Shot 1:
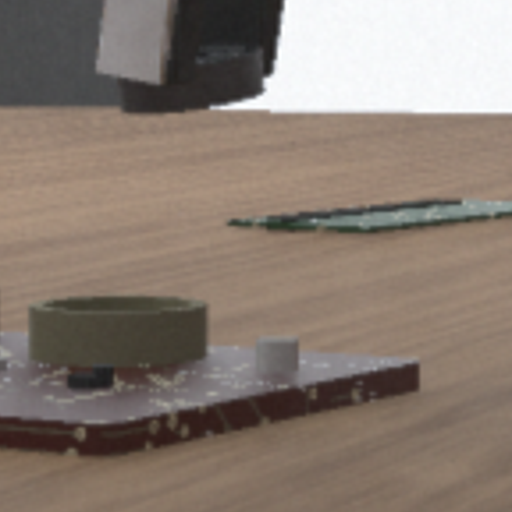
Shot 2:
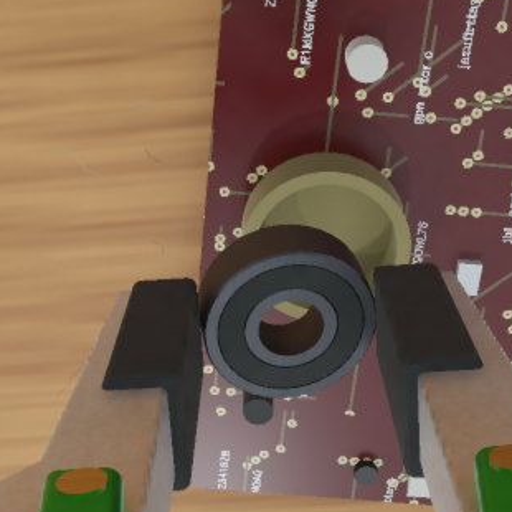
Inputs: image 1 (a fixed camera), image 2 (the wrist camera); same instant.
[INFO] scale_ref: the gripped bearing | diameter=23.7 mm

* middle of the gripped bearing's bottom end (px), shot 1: (193, 100)
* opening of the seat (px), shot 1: (118, 304)
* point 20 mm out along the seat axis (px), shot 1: (117, 179)
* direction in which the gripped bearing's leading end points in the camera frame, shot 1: [0.13, 0.99, 0.05]
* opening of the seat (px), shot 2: (326, 249)
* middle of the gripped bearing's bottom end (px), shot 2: (281, 298)
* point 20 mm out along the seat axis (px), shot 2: (334, 309)
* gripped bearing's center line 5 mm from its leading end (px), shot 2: (288, 318)
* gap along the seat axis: 33 mm
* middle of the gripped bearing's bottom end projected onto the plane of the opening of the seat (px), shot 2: (276, 199)
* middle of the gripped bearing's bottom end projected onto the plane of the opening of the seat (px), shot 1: (194, 301)
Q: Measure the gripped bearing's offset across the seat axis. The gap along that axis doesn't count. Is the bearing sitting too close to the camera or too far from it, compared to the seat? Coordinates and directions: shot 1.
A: Too far
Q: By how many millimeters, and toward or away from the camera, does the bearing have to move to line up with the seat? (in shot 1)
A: 3 mm toward the camera.
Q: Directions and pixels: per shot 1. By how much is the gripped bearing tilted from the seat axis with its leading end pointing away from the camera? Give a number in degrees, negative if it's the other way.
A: +6
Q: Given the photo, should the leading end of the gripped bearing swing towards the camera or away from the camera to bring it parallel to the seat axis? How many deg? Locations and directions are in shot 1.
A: 6° towards
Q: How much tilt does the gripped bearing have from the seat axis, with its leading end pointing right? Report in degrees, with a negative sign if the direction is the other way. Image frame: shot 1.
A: +7
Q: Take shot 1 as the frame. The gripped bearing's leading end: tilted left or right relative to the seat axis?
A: right
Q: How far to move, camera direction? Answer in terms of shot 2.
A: 10 mm away from the camera.
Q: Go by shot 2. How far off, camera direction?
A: 10 mm too close to the camera.
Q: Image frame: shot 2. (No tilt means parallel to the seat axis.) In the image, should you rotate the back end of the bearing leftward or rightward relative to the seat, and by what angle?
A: Leftward, 8°
